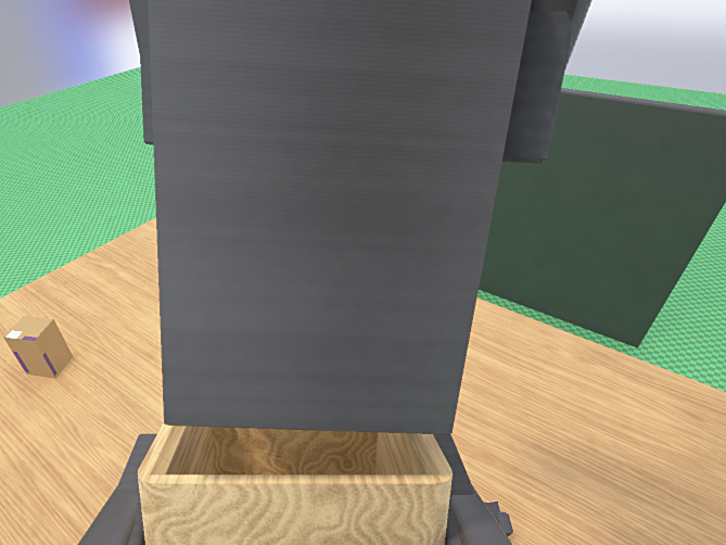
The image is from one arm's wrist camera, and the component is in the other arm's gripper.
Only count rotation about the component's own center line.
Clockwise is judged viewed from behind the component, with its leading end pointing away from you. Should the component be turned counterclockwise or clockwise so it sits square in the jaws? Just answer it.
clockwise
